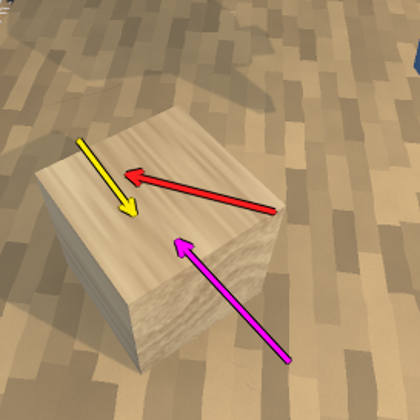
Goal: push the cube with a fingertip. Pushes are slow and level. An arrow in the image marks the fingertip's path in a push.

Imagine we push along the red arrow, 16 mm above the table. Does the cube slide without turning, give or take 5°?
No
